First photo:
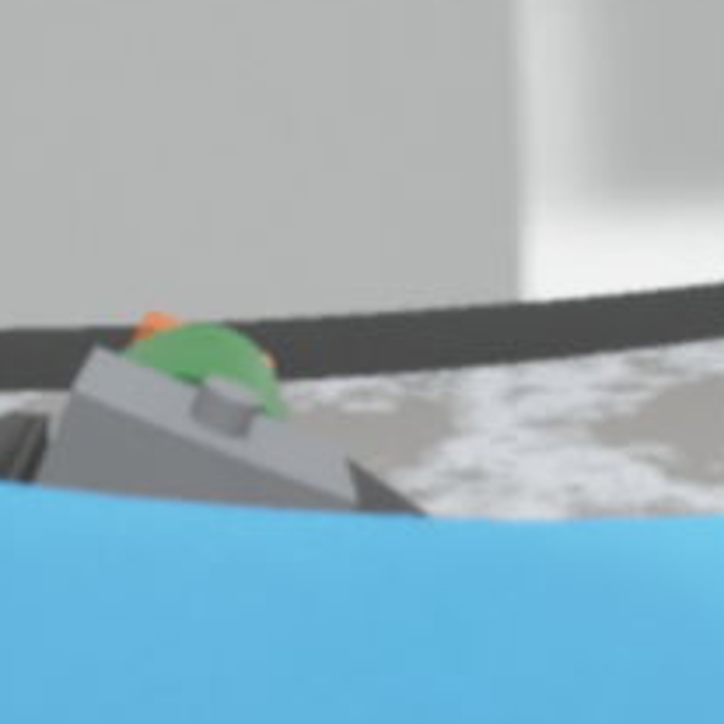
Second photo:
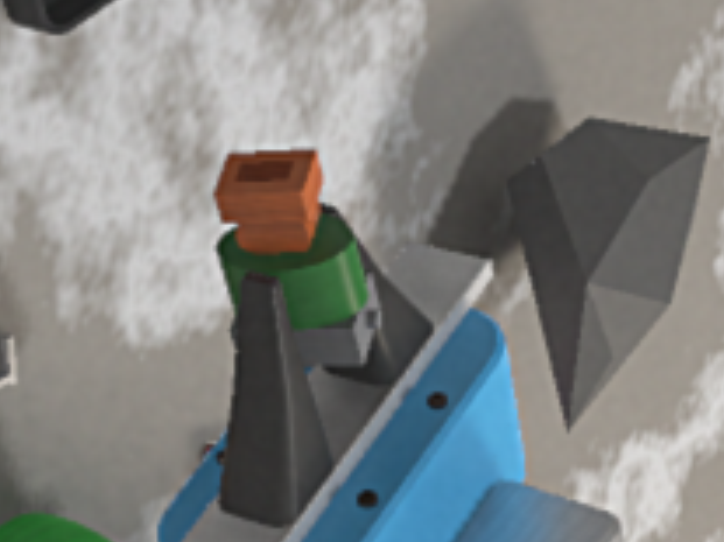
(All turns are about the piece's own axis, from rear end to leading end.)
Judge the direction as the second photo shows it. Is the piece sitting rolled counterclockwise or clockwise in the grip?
Counterclockwise
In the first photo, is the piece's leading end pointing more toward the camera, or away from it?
Away
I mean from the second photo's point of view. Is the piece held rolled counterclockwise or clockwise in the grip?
Counterclockwise
